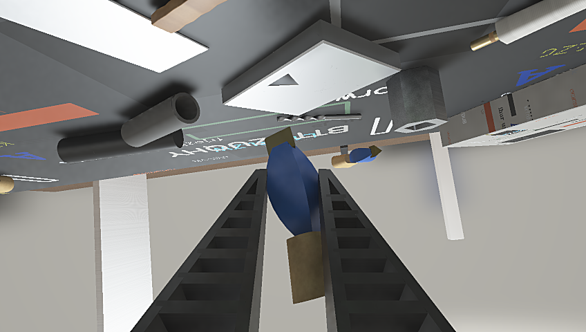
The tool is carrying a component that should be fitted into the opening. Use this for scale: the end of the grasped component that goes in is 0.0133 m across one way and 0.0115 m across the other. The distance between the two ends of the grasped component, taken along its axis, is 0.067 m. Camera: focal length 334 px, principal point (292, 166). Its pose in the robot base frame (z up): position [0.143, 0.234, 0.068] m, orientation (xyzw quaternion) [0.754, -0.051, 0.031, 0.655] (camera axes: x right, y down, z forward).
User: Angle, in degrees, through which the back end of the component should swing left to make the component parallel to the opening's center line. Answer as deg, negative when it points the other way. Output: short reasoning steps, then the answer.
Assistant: Tip at (281, 134)
50 mm back along its center line: (312, 247)
If it were straight, that would be at (294, 251)
The difference has a component of 18.5 px right
At about 2.48 px/mm, that's 18.5 / 2.48 = 7.5 mm
Its back end leans asin(7.5 / 50) = 9° that way, so its tip points left
Answer: +9
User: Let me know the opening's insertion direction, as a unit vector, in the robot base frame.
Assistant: [0.00, 0.00, -1.00]
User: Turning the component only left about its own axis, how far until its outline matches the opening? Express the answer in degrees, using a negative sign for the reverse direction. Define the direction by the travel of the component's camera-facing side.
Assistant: +22
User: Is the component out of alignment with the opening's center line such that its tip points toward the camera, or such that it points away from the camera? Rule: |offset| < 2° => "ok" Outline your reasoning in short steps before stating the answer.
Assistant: If it were straight, the component would be seen about 76° from end-on
It's seen about 66° from end-on
Its back end leans 76 - 66 = 10° toward the camera, so its tip points away from the camera
Answer: Away
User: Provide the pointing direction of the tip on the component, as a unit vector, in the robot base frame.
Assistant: [-0.15, -0.18, -0.97]
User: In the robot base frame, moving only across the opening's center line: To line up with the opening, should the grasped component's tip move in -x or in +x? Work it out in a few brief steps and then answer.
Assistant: Move right ≈ 4.3 mm, along [1.00, -0.03, 0.00]
Move away from the camera ≈ 1.5 mm, along [-0.03, -1.00, 0.00]
x: 4.3 × 1.0 + 1.5 × -0.03 = 4.3 mm
Answer: +x
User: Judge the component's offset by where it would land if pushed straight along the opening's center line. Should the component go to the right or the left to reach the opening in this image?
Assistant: The right
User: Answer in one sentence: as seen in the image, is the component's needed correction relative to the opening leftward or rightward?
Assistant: Its needed correction is rightward.
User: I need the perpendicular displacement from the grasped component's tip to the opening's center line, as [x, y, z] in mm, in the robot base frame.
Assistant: [4.2, -1.7, 0.0]
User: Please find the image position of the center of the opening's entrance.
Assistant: (284, 81)
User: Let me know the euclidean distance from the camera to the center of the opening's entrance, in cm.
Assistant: 15.6 cm
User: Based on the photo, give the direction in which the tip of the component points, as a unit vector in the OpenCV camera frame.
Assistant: [-0.26, -0.91, 0.32]
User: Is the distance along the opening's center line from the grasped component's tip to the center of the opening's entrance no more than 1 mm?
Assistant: No
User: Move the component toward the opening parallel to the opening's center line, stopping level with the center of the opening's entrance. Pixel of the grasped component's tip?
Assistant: (275, 81)
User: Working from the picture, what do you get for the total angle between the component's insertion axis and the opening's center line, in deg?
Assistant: 14°
